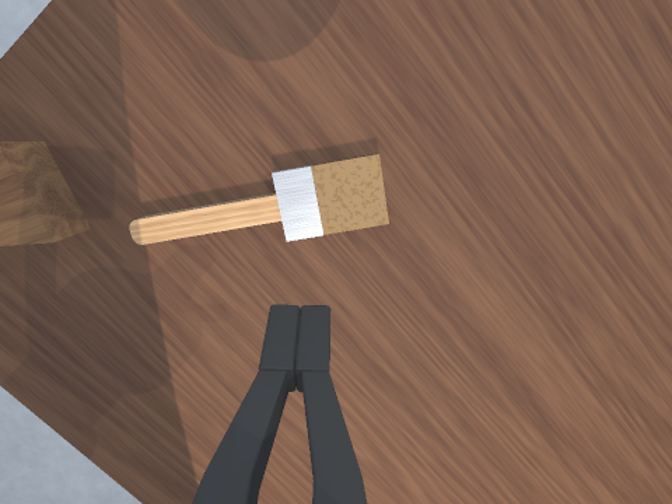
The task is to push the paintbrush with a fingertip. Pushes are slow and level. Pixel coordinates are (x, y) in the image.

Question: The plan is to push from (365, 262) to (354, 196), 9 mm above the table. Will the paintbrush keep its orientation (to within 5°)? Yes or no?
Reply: No
